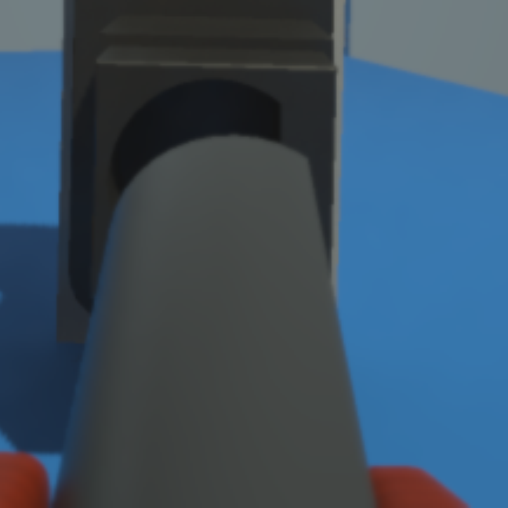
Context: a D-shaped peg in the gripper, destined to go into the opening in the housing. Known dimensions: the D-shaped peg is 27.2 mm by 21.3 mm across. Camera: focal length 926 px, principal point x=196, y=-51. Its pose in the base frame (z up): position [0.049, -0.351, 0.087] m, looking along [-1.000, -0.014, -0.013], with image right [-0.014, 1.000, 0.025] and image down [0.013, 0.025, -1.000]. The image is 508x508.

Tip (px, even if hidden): x=231, y=242
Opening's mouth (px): x=213, y=184
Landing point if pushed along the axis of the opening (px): x=227, y=170

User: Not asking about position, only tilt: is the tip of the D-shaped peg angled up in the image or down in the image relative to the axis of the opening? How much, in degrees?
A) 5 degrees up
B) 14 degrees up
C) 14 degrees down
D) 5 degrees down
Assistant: B

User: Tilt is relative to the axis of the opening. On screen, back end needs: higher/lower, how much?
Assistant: Higher, 14°

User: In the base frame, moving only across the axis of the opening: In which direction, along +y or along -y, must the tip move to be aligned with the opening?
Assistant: -y

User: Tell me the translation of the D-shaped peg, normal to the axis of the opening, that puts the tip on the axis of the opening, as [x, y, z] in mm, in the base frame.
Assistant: [0.0, -2.0, -2.1]

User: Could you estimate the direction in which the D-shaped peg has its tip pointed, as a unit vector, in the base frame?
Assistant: [-0.97, 0.00, 0.24]

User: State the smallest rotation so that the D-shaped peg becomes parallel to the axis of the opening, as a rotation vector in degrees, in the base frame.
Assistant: [0, -14, 0]

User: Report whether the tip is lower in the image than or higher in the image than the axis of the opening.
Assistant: Higher

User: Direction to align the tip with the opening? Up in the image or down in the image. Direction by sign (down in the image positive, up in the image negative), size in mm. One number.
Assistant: 2.1
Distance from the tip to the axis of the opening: 2.9 mm
